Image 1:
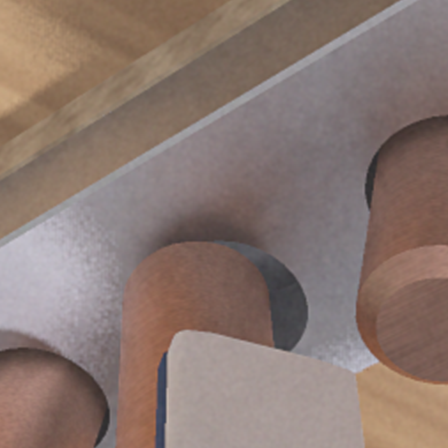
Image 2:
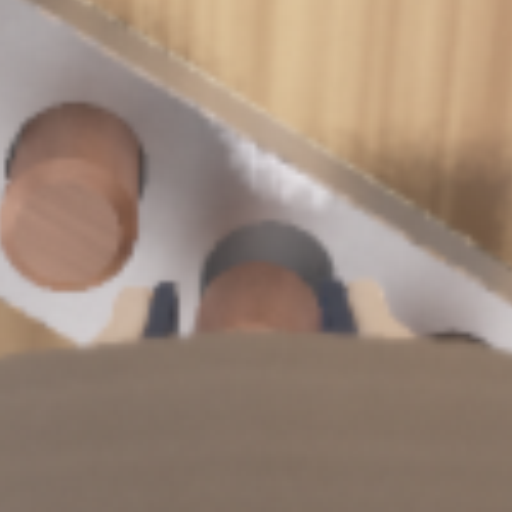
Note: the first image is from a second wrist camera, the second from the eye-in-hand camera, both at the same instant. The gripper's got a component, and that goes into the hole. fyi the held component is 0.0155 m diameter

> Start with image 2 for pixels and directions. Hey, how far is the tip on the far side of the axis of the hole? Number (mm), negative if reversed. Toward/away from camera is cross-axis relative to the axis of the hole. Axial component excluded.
3.7
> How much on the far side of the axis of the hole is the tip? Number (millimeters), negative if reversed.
3.7
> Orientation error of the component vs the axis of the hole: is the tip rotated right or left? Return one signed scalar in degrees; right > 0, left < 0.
4
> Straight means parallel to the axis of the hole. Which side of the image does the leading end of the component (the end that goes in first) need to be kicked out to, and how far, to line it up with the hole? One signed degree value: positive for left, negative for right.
4°
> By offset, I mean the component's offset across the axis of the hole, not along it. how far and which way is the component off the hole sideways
1.9 mm left
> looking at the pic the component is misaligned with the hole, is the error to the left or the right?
to the left
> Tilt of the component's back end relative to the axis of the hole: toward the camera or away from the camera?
toward
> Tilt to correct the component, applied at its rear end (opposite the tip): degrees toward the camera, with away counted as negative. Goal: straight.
-10°
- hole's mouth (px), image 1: (228, 307)
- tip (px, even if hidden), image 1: (195, 292)
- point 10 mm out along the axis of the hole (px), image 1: (213, 364)
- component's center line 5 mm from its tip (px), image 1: (196, 319)
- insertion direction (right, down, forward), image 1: [0.17, -0.60, 0.78]
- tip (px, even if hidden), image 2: (258, 318)
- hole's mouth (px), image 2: (268, 286)
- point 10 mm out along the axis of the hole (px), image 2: (274, 316)
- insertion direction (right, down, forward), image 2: [-0.05, -0.30, 0.95]
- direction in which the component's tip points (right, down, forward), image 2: [0.05, -0.14, 0.99]
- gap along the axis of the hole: 1.2 mm
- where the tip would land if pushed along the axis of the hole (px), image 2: (258, 315)
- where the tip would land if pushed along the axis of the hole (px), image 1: (197, 286)
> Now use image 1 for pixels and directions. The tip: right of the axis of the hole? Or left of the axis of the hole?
left
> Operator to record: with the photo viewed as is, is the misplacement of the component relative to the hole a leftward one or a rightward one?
Leftward
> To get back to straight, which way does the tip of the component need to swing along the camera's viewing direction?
Toward the camera
